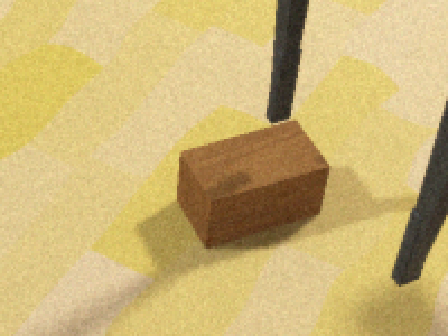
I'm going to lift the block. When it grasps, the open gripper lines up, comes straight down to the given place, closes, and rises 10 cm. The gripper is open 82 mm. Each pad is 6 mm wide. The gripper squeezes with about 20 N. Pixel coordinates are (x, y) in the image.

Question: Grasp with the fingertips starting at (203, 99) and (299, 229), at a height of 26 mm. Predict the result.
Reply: It's held firmly, and lifts cleanly.
